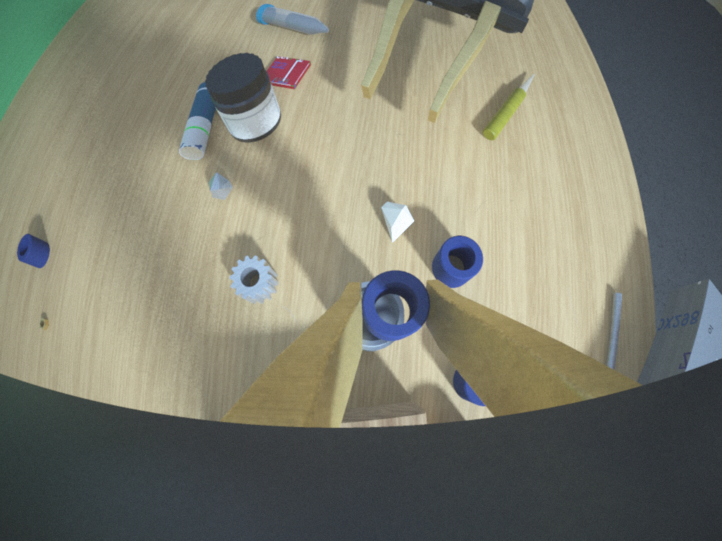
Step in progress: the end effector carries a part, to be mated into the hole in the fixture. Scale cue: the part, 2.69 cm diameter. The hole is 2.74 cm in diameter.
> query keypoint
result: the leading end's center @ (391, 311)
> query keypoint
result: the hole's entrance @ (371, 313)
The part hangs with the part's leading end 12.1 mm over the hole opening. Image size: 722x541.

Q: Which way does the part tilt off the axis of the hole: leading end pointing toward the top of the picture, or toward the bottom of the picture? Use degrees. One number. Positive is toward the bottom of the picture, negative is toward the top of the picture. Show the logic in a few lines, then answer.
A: Leading end at (391, 311)
20 mm back along its center line: (395, 305)
If it were straight, that would be at (394, 305)
The difference has a component of 0.0 px toward the top of the picture
At about 2.46 px/mm, that's 0.0 / 2.46 = 0.0 mm
Its upper end leans asin(0.0 / 20) = 0° that way
So: 0

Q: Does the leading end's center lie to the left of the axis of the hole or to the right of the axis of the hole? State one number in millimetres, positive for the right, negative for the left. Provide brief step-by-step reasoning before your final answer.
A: Leading end at (391, 311), hole at (371, 313)
Gap along the axis ≈ 12.1 mm
Pushed straight in, it lands at (389, 315)
Its miss has a component of 17.8 px to the right
Scale that way ≈ 2.02 px/mm
Offset = 17.8 / 2.02 = 8.8 mm
So: 8.8
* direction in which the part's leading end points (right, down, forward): [0.01, 0.25, 0.97]
